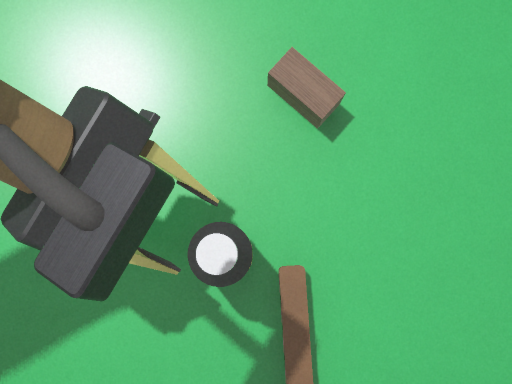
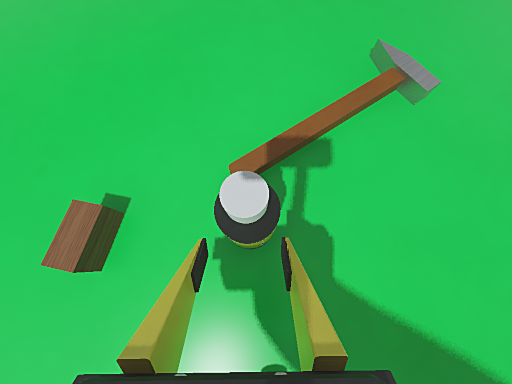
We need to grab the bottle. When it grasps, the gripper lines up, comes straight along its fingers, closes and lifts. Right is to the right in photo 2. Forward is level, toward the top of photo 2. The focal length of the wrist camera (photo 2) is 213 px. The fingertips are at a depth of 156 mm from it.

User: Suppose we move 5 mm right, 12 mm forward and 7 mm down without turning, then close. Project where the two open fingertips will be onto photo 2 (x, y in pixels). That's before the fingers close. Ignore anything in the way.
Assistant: (217, 232) and (286, 230)

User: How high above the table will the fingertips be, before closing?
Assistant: 63 mm

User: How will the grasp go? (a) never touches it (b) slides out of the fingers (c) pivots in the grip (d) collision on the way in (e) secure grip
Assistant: e
